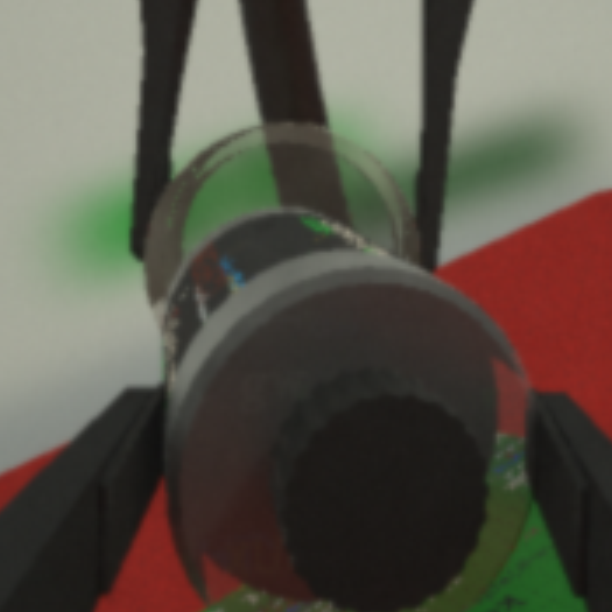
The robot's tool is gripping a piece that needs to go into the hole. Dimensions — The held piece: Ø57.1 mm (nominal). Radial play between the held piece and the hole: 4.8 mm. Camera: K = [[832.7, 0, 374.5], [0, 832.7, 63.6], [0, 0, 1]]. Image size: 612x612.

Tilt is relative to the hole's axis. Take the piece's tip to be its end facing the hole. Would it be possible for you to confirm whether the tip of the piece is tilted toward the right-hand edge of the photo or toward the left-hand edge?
It is tilted toward the left-hand edge.
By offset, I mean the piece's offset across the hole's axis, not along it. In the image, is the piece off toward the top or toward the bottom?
Bottom
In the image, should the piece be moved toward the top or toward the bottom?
Top
